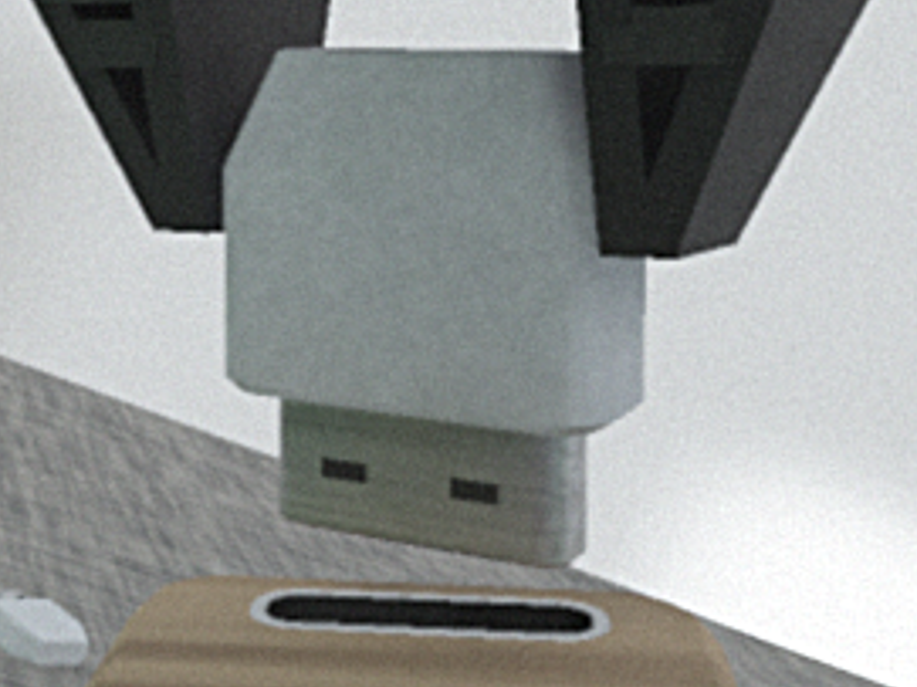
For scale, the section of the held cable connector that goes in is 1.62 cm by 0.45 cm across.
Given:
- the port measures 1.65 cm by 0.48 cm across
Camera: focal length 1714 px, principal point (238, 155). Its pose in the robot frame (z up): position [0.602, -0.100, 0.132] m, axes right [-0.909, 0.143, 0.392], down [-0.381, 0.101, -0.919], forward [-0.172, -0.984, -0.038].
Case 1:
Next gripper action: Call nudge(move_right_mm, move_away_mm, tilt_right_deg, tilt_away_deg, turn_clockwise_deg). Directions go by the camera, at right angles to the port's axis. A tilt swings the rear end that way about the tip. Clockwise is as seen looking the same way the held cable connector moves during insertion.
nudge(0.0, 0.0, 0, 2, -24)
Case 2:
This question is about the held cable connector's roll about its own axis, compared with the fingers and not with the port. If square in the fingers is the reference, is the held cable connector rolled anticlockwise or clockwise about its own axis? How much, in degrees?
0°
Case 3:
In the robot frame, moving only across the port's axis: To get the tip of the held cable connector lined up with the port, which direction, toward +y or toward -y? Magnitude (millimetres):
0.0 mm
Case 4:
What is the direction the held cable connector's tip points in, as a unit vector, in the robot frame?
[-0.40, 0.01, -0.91]
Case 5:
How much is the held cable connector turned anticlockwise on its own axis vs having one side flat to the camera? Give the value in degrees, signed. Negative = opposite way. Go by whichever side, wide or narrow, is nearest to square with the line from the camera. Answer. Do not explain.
-26
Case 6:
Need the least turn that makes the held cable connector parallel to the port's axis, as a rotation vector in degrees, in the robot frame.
[2, -1, -1]
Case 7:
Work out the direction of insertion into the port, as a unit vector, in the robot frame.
[-0.39, 0.04, -0.92]
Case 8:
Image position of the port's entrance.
(427, 614)
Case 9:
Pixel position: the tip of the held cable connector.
(427, 534)
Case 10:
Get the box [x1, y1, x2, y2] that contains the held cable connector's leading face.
[280, 502, 585, 569]
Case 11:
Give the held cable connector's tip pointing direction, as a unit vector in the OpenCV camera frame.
[0.01, 1.00, 0.10]
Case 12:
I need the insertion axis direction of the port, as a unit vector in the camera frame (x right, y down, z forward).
[0.00, 1.00, 0.06]
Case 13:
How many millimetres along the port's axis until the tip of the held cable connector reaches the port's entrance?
4.1 mm
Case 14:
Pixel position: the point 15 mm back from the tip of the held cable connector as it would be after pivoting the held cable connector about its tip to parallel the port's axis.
(428, 238)
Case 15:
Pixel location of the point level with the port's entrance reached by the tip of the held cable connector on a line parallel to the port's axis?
(427, 614)
